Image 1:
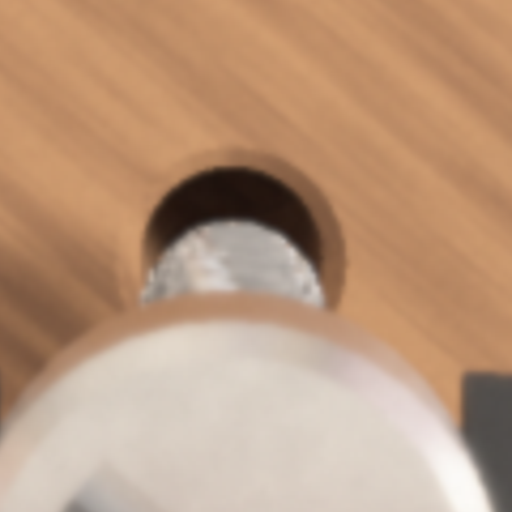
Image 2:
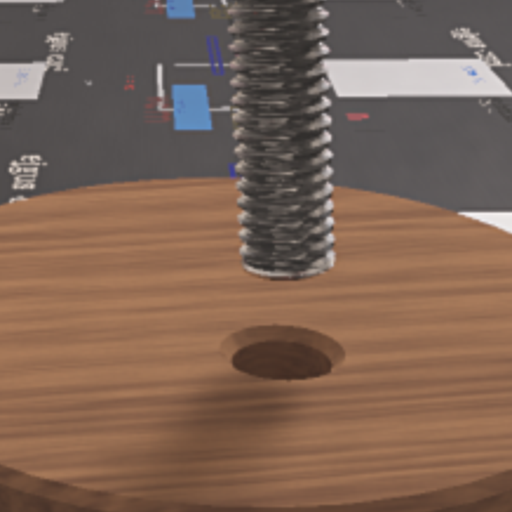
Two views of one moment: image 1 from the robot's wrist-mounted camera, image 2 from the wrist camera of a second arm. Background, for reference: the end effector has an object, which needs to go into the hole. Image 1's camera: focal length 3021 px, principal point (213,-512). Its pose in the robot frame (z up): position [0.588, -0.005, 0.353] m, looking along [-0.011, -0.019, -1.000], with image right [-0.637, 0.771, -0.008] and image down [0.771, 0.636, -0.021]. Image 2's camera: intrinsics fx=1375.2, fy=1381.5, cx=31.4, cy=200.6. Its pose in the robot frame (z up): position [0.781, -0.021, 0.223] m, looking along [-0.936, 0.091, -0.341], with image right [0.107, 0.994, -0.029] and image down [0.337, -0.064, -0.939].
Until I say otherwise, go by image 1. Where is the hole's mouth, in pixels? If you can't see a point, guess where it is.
(231,263)

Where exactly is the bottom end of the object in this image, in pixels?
(231,311)

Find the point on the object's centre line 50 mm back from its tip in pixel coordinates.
(229,482)

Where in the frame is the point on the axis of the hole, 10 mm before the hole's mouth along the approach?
(231,299)

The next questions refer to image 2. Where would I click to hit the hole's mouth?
(281,351)

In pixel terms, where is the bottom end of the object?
(287,265)

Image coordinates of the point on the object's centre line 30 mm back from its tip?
(277,27)

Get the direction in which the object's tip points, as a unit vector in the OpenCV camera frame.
[0.09, 0.95, 0.28]

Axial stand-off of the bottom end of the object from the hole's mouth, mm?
12 mm

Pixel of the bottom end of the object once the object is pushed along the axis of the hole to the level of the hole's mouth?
(284,352)

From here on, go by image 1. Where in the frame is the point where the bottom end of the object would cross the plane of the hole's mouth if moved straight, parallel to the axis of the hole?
(232,268)

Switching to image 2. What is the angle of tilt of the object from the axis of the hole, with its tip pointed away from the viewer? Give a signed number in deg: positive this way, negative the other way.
-3

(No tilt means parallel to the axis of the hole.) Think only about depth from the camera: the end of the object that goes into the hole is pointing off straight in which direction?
Toward the camera

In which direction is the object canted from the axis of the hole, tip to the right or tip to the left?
right

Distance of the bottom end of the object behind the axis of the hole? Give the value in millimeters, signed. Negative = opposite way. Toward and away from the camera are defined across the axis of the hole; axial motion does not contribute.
0

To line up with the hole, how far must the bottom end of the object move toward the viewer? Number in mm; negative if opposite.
0

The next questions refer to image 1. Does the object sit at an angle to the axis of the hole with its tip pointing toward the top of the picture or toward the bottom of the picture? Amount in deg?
down, 5°
